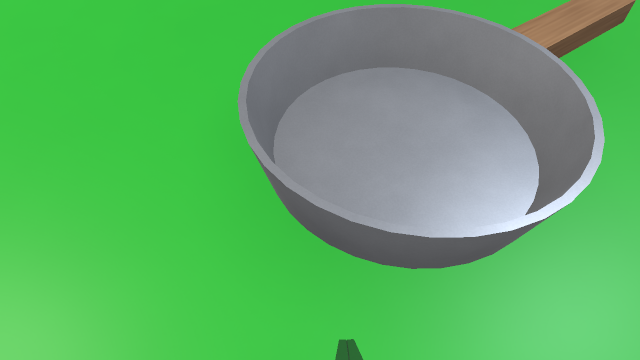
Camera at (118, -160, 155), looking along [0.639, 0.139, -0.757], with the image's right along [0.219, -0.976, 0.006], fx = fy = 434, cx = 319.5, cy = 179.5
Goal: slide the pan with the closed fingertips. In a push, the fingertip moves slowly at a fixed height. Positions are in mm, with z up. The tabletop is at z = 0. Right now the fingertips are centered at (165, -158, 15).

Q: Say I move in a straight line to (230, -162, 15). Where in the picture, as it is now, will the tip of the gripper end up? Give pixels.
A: (384, 202)

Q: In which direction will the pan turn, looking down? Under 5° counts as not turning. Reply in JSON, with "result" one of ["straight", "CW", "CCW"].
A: {"result": "straight"}
